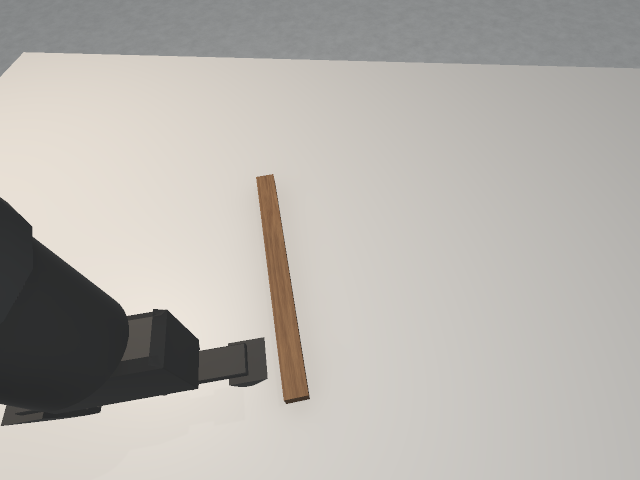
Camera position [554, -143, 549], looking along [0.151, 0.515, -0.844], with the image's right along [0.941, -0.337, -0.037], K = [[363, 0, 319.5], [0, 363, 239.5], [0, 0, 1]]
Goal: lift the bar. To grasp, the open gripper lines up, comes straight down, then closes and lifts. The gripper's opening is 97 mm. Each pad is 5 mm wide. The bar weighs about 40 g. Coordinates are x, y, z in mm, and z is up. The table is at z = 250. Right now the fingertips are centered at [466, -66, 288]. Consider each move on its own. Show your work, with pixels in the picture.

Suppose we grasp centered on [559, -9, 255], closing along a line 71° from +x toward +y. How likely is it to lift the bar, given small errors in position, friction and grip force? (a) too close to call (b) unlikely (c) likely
Open fingertips: [288, 249] and [284, 353]
Their height above the table: 5 mm
Way in: a finger hits the bar at [285, 349].
Answer: b

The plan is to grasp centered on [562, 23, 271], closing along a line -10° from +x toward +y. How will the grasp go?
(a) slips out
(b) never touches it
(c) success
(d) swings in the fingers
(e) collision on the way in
Open fingertips: [221, 266] and [330, 248]
Their height above the table: 21 mm
Way in: clear.
Between the pads: nothing. They close 5 mm short of it.
Answer: b
